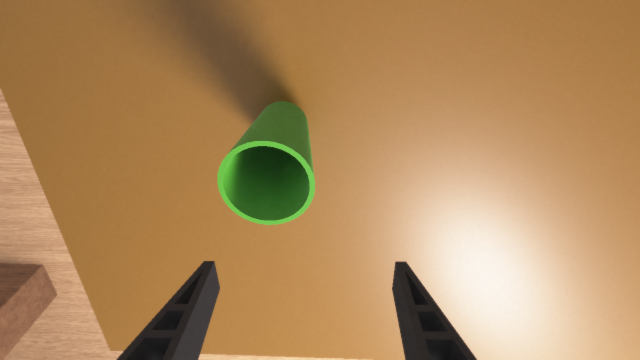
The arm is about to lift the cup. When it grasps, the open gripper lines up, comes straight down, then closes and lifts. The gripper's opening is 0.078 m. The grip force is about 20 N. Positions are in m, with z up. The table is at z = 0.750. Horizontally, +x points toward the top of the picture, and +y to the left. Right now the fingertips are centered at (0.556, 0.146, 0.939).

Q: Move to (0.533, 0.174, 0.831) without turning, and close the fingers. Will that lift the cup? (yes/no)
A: yes

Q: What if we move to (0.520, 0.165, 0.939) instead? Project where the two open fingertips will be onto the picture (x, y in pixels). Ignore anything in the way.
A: (188, 327) and (346, 328)

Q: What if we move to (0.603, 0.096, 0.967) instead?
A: (331, 231) and (587, 231)
